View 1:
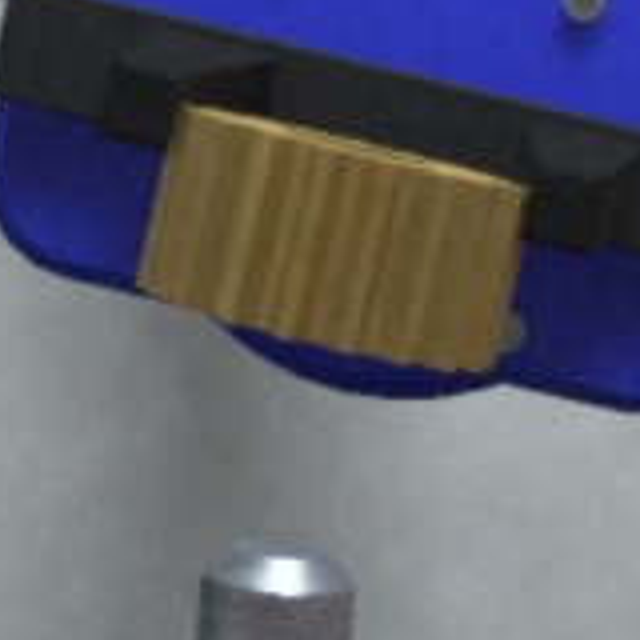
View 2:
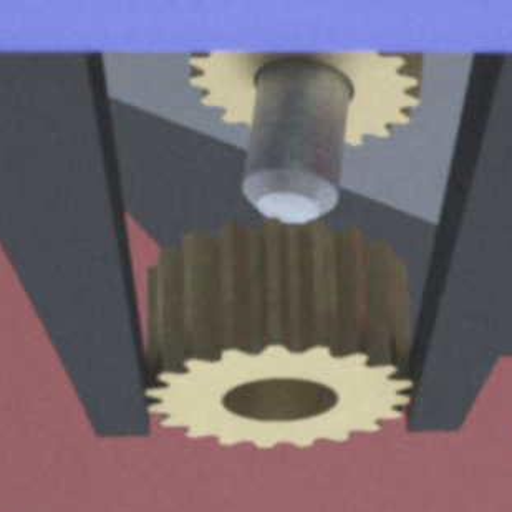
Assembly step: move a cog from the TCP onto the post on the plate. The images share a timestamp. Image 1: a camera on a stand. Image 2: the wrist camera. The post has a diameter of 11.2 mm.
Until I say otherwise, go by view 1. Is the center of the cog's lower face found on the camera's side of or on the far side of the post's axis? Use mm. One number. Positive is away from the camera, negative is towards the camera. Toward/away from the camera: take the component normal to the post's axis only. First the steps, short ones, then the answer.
View 1: leading end at (315, 326), post at (281, 550)
View 2: leading end at (276, 279), post at (288, 208)
Let g be the gap along the axis, d the offset away from view 1's camera, and s the offset to the right in view 1
s ≈ 0.9 mm
In view 1 it looks 17.1 mm out along the axis: 0.98 g + 0.18 d = 17.1
In view 2 it looks 7.6 mm out along the axis: 0.88 g - 0.47 d - 0.04 s = 7.6
Solving: g = 15.2 mm, d = 12.2 mm
Final answer: 12.2
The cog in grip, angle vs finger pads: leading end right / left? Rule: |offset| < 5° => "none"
none
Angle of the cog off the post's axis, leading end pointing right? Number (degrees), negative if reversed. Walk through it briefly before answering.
Leading end at (315, 326)
10 mm back along its center line: (346, 198)
If it were straight, that would be at (327, 195)
The difference has a component of 18.6 px right
At about 13.21 px/mm, that's 18.6 / 13.21 = 1.4 mm
Its tail end leans asin(1.4 / 10) = 8° that way, so its leading end points left
Final answer: -8
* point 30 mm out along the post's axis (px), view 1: (320, 135)
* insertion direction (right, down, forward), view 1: [-0.10, 0.99, 0.07]
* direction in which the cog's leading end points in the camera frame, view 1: [-0.24, 0.97, 0.06]
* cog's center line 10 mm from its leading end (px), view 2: (279, 365)
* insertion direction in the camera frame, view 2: [0.10, -0.93, 0.35]
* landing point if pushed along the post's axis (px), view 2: (293, 155)
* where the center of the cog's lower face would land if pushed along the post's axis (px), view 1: (297, 522)
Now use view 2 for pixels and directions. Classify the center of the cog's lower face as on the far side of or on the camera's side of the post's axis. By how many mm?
camera's side, 12.1 mm
